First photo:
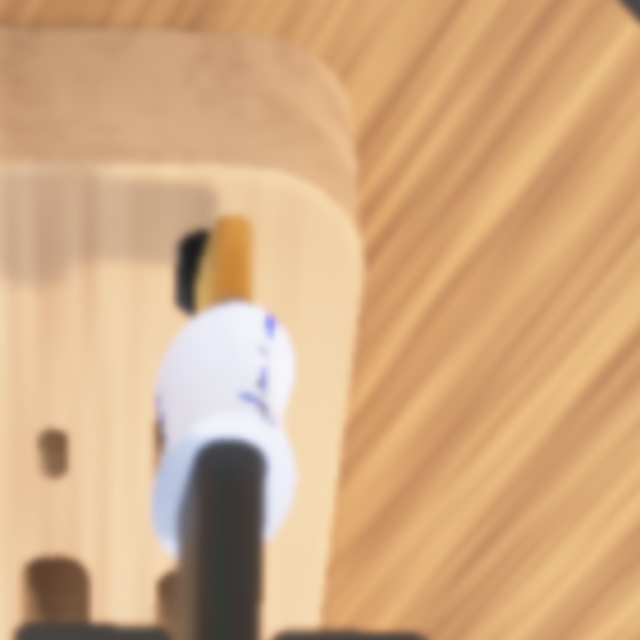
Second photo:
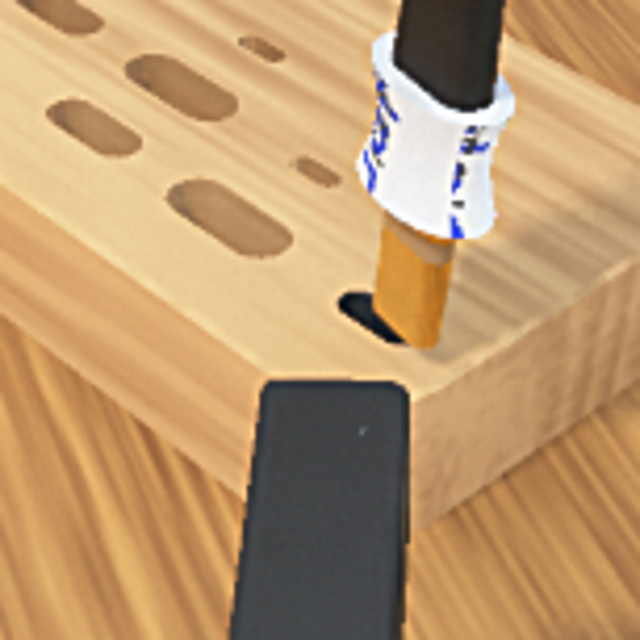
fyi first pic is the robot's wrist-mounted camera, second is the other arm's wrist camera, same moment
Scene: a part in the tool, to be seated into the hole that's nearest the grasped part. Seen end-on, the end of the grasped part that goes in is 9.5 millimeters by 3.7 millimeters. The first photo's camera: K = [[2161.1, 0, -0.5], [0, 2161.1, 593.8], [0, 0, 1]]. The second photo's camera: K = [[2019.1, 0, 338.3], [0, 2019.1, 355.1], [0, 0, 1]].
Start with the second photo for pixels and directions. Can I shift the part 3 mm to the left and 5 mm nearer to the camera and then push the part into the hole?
Not yet. That move goes the wrong way. Tilt the part's tail end 2.1 degrees to the left, pivoting on its leading end. Turn it 9.8 degrees anticlockwise, as seen from its tail end. Move the part 3 mm to the left and 5 mm further from the camera. Then guide it straight in.
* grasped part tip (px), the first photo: (225, 255)
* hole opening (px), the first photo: (201, 275)
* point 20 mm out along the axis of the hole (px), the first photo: (200, 429)
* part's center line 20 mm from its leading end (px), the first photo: (222, 406)
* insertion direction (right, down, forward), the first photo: [0.07, -0.75, 0.66]
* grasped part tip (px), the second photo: (405, 322)
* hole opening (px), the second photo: (378, 317)
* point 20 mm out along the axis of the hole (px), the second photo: (392, 162)
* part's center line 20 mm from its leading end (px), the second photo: (429, 165)
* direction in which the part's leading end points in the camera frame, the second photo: [-0.09, 0.75, 0.66]
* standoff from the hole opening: 4 mm
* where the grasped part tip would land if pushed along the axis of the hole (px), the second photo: (403, 349)
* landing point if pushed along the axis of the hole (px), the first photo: (225, 228)
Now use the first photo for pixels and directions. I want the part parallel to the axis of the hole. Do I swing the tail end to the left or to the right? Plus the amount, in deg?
right, 0.7 degrees
